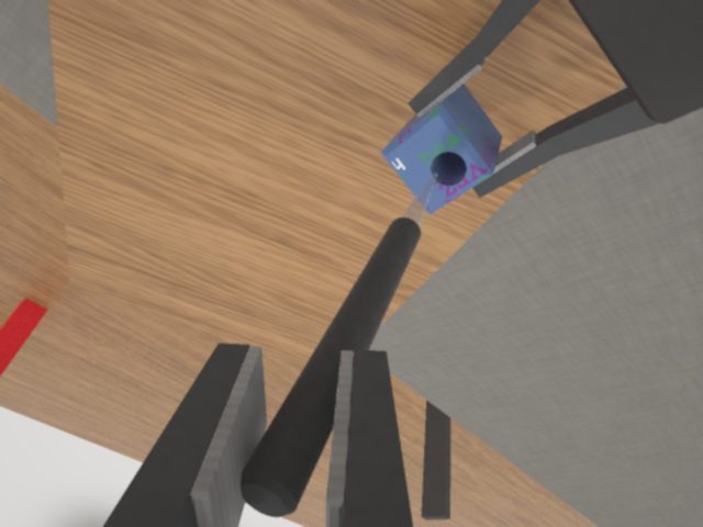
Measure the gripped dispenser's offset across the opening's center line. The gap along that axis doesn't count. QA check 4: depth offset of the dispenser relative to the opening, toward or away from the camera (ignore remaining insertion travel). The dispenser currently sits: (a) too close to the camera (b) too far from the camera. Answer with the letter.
b

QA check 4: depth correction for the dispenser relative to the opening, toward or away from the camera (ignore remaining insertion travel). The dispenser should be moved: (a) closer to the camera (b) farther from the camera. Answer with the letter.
a
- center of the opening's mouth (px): x=448, y=169
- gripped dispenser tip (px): x=435, y=174
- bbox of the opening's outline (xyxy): [430, 151, 466, 186]
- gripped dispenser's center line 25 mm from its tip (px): x=419, y=204
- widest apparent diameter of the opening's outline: 36 px
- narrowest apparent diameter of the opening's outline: 34 px
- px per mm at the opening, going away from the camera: 2.9
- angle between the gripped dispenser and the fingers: 18 deg
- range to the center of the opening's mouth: 15.9 cm
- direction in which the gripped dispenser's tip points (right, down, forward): [0.33, -0.51, 0.80]
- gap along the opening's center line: 3 mm
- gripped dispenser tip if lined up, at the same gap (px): x=447, y=171
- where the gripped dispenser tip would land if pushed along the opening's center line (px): x=436, y=171
